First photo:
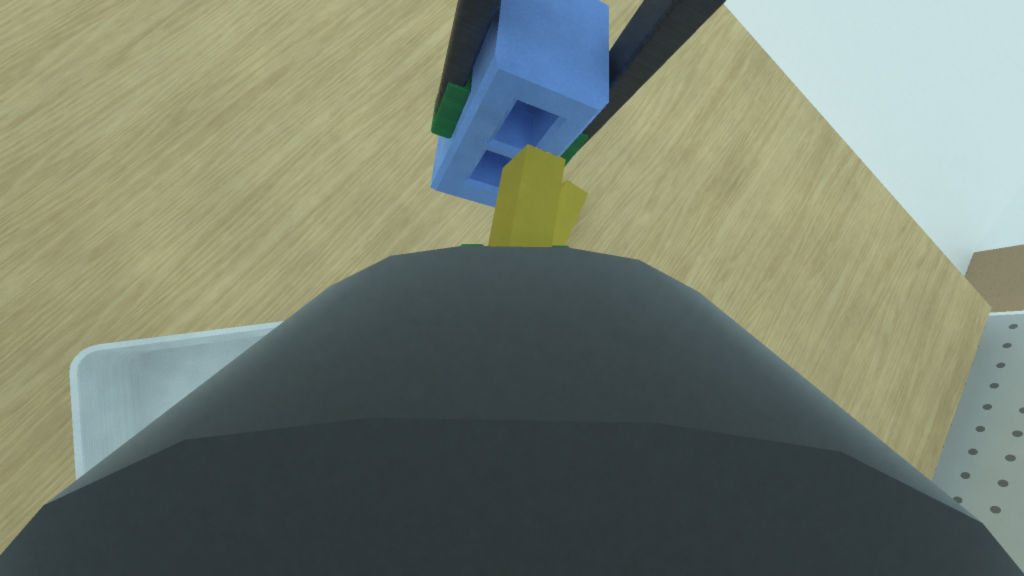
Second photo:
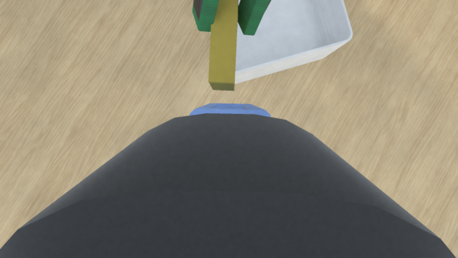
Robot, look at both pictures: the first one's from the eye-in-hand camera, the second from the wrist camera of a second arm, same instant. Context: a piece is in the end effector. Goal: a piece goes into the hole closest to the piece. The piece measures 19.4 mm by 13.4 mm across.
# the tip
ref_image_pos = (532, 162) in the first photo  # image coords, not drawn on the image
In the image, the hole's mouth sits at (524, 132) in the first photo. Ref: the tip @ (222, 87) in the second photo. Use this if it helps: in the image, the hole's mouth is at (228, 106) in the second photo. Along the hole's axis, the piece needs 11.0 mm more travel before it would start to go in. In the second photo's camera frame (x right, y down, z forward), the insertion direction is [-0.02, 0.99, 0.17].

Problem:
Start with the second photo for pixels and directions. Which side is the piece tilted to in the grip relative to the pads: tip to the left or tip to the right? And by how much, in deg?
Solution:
left, 9 degrees
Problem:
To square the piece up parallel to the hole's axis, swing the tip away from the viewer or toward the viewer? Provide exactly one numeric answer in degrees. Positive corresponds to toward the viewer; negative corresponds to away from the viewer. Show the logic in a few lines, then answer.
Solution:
If it were straight, the piece would be seen about 92° from end-on
It's seen about 102° from end-on
Its tail end leans 102 - 92 = 10° away from the viewer, so its tip points toward the viewer
Final answer: -10
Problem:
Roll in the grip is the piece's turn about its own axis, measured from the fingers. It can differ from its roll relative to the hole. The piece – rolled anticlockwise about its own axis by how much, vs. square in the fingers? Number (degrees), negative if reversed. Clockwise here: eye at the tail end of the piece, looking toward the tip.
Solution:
-24
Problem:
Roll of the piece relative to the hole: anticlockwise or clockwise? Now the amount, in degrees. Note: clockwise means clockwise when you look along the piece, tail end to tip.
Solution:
clockwise, 2 degrees
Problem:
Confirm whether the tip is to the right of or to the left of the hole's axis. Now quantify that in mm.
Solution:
left, 3.7 mm
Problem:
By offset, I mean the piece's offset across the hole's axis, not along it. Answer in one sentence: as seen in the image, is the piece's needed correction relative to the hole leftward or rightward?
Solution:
Its needed correction is rightward.
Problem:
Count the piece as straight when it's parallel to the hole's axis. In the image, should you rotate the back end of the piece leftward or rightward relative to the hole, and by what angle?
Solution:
Leftward, 2°
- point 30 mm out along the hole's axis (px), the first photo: (517, 211)
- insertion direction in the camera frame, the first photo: [0.08, -0.94, 0.35]
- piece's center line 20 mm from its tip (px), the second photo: (224, 51)
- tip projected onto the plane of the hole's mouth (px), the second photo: (222, 106)
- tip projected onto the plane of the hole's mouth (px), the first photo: (534, 135)
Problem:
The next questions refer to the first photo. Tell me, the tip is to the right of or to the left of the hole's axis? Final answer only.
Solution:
right
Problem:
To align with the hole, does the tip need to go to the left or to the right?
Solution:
left
